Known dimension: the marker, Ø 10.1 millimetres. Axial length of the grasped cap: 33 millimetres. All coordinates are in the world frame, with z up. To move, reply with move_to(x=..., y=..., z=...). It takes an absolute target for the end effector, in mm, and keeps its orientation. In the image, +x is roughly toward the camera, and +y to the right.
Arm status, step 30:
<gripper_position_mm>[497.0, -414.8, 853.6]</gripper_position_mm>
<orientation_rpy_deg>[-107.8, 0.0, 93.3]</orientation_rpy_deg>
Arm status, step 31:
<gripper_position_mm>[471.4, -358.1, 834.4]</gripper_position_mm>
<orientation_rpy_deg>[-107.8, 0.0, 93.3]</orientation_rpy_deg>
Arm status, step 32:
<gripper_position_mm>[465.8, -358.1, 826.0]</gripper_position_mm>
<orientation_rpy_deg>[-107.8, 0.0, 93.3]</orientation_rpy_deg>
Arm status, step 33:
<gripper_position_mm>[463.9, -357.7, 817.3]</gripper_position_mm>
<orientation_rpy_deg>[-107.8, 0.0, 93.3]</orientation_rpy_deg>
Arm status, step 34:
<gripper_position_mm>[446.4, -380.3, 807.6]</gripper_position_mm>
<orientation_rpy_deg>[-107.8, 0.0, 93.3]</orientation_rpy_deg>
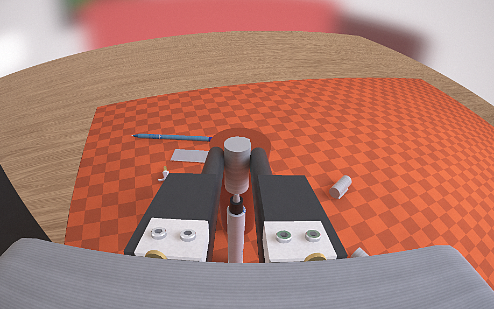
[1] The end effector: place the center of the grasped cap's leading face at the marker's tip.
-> move_to(x=446.4, y=-380.3, z=801.0)
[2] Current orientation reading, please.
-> [-107.8, 0.0, 93.3]
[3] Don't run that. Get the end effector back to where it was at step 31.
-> move_to(x=471.4, y=-358.1, z=834.4)
